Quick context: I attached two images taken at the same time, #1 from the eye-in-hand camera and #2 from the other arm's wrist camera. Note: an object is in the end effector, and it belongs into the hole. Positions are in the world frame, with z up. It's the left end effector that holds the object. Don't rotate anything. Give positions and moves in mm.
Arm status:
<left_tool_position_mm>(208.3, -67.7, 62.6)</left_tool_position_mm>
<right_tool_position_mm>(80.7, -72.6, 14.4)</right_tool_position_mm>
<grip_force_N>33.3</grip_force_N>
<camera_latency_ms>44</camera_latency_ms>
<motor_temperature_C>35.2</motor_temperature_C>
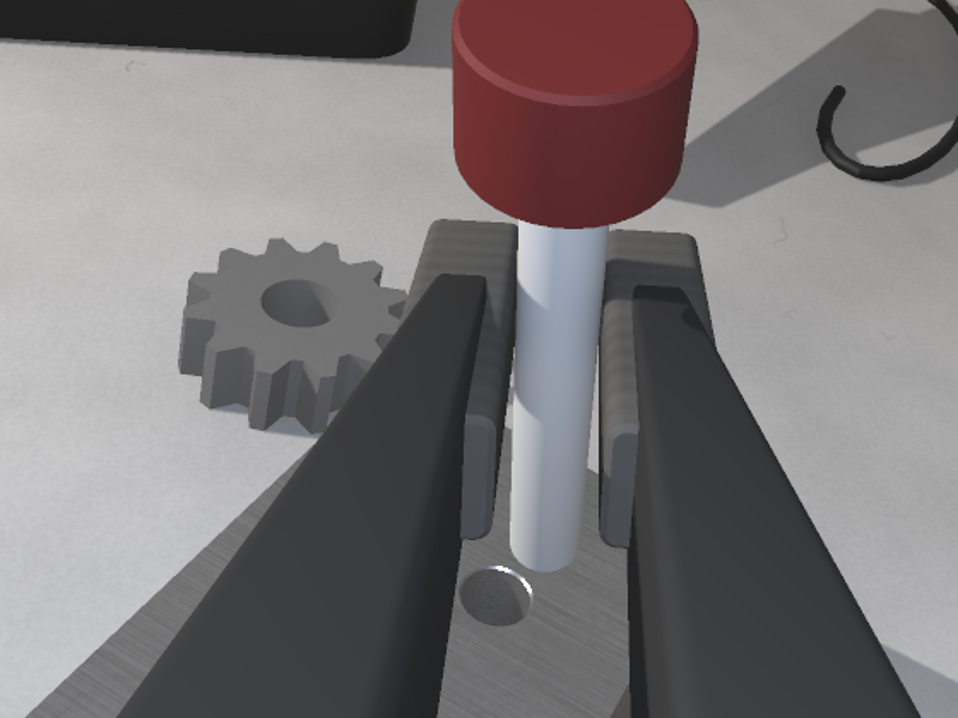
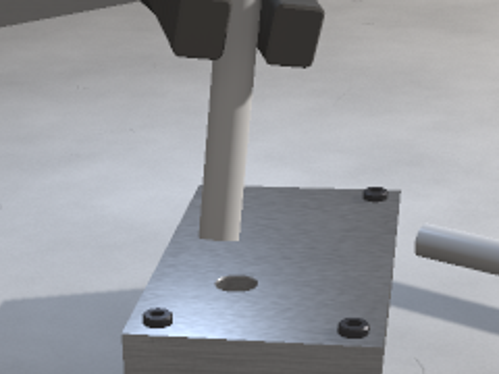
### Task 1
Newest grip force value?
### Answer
33.3 N
